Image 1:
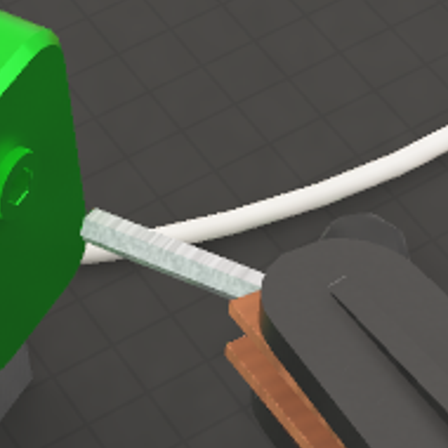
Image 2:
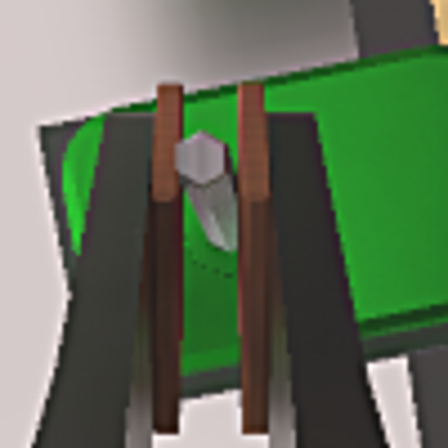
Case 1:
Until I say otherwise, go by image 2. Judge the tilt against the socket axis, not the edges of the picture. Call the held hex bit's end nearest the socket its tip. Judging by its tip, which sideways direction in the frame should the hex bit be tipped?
Left

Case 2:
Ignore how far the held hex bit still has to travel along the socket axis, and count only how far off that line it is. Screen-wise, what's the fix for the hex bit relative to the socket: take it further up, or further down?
Take it further up on the screen.

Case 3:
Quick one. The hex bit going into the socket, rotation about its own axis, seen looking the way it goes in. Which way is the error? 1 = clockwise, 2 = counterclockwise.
1

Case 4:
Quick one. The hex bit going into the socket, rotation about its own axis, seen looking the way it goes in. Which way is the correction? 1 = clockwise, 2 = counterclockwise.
2

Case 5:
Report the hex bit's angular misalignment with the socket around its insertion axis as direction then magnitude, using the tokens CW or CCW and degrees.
CW 11
